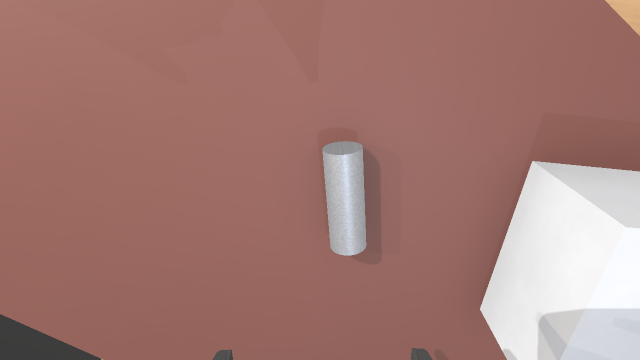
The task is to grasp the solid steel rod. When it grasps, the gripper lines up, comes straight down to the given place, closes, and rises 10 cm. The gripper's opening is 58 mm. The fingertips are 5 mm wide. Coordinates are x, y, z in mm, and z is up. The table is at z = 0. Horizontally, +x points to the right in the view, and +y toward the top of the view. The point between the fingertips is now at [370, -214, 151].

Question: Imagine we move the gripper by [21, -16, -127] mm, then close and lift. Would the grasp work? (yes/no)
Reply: no

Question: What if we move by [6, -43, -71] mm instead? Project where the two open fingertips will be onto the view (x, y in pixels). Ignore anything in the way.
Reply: [278, 302] and [385, 301]

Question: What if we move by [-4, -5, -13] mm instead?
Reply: [231, 333] and [391, 331]

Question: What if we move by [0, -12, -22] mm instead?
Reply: [247, 330] and [395, 329]

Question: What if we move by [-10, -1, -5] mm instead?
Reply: [207, 346] and [379, 344]

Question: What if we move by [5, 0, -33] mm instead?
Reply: [262, 287] and [406, 286]
